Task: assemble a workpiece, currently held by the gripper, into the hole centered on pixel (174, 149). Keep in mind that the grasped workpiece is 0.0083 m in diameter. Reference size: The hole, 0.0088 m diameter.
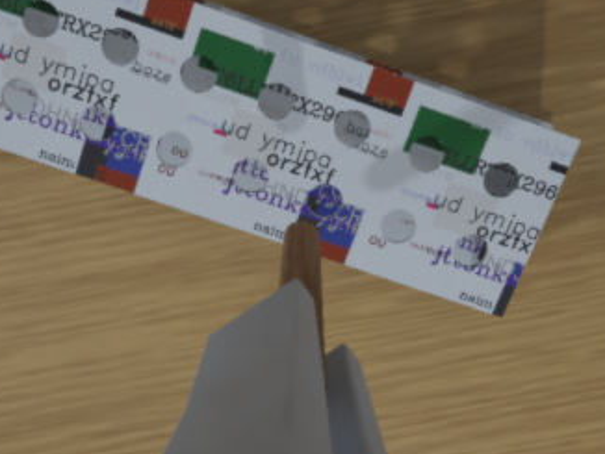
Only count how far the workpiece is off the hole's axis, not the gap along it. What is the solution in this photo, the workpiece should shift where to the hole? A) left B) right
A
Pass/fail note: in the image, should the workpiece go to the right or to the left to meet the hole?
To the left
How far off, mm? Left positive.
-30.5 mm
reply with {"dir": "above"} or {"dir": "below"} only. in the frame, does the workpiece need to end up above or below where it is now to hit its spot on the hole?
{"dir": "above"}
